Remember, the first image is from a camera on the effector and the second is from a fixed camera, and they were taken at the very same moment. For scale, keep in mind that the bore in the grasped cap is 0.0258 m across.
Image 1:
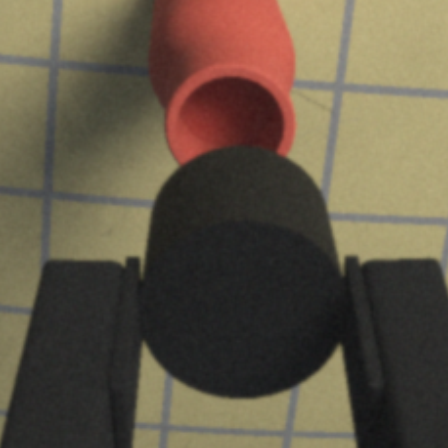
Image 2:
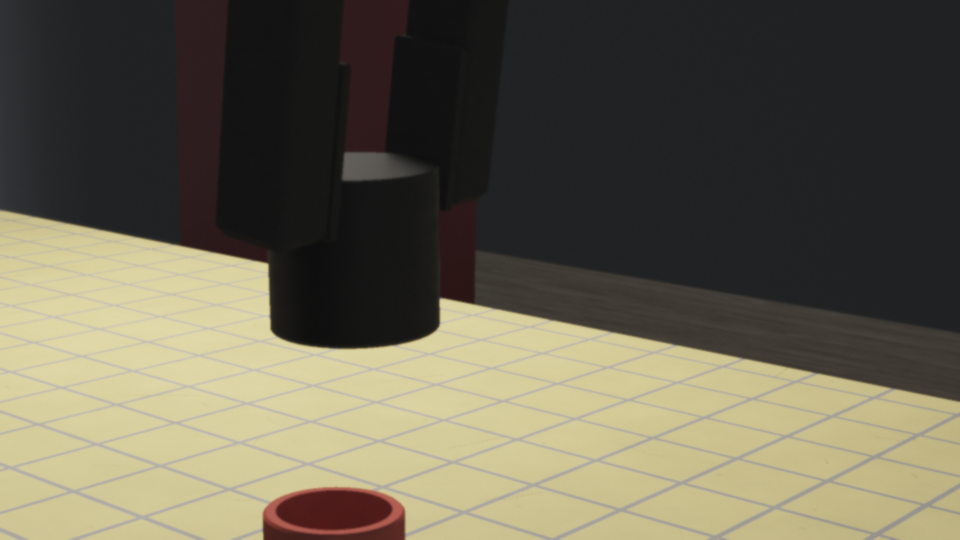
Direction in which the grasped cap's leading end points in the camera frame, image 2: [0.00, 0.97, 0.23]
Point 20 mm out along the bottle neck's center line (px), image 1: (235, 167)
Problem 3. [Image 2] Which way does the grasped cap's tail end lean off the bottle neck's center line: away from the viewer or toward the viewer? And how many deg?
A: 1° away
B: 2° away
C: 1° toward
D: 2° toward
D
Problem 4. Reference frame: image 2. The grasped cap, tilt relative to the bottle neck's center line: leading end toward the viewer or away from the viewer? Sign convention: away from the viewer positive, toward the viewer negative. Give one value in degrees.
2
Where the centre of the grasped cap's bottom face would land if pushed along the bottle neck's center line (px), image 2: (355, 515)
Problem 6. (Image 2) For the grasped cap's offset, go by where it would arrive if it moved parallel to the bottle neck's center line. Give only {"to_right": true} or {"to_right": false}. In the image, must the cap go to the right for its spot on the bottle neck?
{"to_right": false}
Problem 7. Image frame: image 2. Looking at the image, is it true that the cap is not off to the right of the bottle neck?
No
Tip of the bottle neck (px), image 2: (334, 509)
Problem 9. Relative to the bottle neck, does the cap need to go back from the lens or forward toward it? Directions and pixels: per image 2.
Back from the lens, 3.2 mm.
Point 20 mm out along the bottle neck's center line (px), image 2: (333, 400)
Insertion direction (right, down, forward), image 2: [-0.02, 0.98, 0.20]
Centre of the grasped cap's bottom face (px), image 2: (355, 326)
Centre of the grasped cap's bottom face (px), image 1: (239, 227)
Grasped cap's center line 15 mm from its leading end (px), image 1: (241, 271)
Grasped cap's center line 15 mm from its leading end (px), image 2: (353, 240)
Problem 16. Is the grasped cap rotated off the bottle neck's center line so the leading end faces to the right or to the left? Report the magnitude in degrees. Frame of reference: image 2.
1° right
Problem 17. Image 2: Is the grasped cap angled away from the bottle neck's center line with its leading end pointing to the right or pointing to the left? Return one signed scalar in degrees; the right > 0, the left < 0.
1
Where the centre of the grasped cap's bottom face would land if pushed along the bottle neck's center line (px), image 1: (230, 151)
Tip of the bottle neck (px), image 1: (230, 127)
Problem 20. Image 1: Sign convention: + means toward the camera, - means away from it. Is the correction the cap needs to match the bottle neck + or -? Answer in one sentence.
The correction is +.
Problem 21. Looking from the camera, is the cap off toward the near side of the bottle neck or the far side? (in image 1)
Far side
